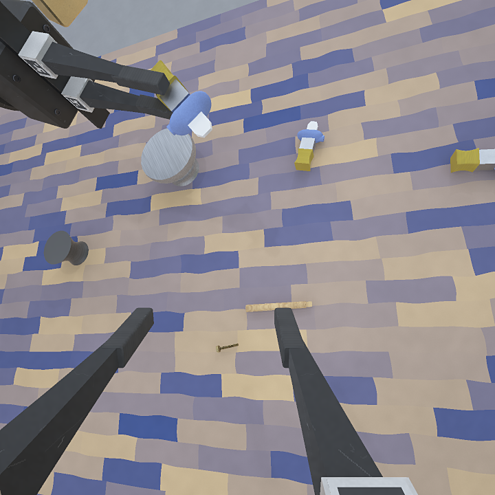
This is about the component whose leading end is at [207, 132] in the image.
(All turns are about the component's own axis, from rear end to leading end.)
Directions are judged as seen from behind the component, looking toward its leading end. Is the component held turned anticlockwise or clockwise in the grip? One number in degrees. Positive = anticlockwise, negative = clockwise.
-8
